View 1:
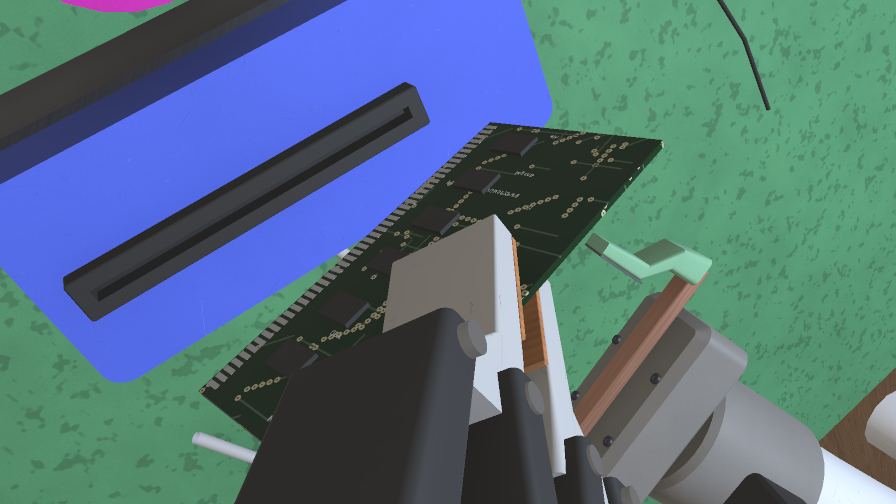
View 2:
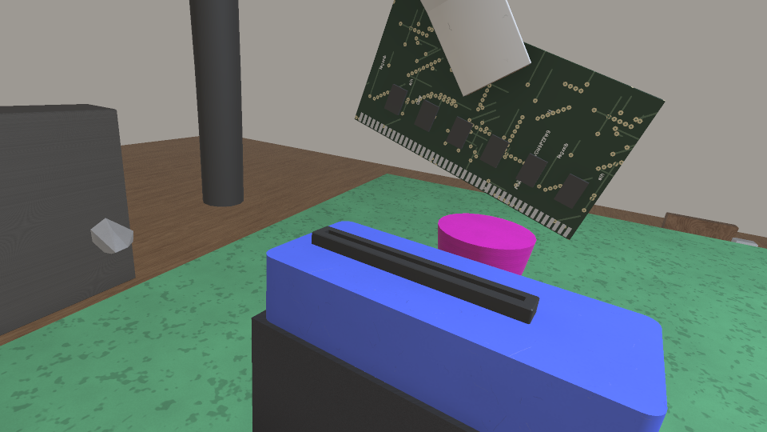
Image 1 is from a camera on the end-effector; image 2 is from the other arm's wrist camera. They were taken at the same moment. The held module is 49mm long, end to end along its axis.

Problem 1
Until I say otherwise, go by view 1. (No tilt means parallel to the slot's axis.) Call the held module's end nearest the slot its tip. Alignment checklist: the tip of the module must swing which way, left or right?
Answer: right
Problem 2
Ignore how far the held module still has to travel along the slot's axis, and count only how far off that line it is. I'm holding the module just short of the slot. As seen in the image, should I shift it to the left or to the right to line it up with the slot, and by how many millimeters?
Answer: To the left, 13.2 mm
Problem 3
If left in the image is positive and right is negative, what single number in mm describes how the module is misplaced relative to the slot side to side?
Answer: -13.2 mm
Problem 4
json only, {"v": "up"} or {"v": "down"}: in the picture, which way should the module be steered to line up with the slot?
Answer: {"v": "down"}
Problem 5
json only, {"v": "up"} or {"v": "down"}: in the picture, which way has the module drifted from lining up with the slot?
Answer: {"v": "up"}
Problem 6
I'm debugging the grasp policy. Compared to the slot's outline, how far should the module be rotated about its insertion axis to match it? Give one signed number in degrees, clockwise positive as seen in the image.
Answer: 2°
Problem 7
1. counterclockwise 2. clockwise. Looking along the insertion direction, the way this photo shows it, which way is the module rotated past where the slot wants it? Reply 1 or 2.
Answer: 1
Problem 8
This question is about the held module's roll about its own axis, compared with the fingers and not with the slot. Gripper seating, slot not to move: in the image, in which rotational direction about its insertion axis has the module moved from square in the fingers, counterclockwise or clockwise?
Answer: Clockwise
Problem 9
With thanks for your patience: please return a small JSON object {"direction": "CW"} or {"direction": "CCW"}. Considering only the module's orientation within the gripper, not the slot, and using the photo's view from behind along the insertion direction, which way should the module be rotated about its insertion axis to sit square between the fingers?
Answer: {"direction": "CCW"}
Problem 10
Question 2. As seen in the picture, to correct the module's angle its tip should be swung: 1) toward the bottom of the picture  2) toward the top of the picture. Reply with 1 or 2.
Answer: 2
